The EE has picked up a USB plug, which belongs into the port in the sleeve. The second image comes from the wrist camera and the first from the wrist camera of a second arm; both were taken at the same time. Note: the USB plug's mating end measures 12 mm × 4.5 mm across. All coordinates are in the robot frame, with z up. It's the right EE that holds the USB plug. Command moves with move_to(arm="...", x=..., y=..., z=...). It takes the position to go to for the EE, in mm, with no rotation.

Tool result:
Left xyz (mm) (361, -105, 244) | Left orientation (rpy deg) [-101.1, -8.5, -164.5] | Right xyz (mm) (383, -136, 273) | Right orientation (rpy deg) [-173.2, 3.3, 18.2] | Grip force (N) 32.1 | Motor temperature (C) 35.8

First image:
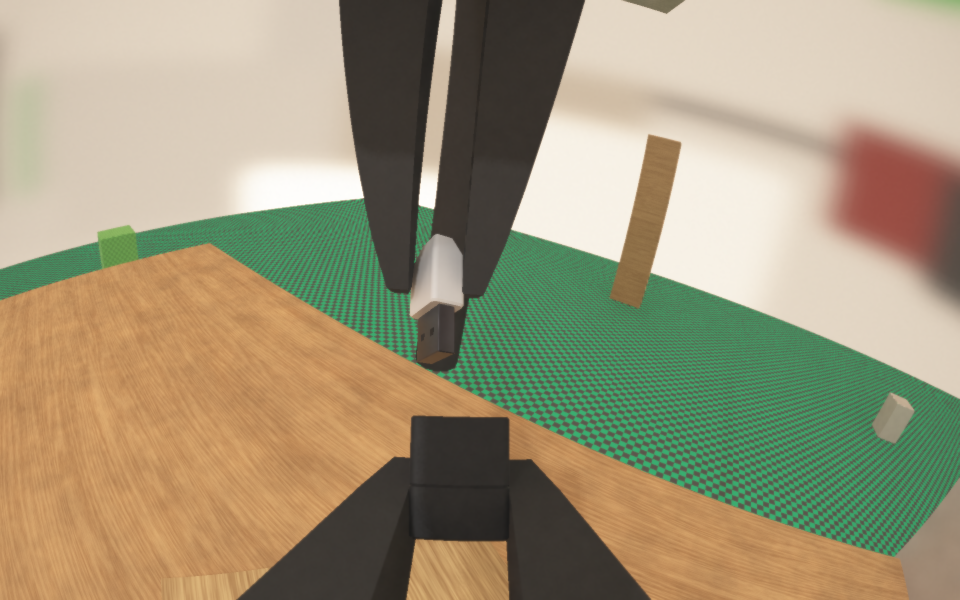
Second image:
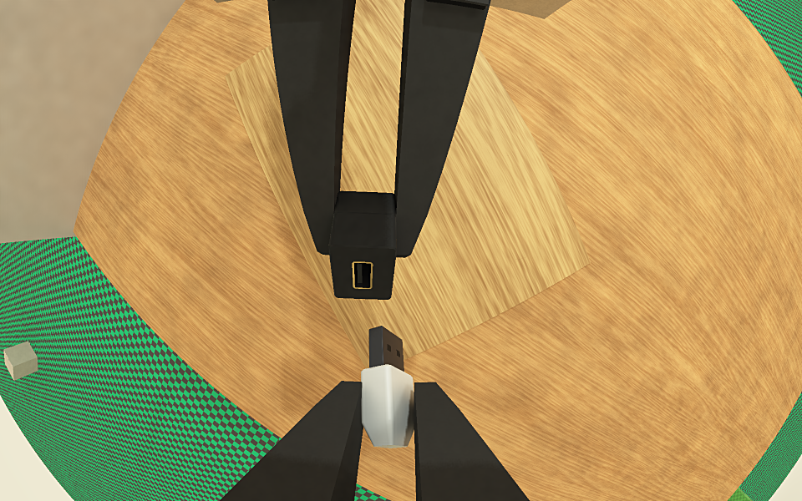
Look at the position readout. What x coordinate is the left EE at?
361
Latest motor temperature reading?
35.8 C
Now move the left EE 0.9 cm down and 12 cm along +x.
move_to(arm="left", x=481, y=-105, z=235)
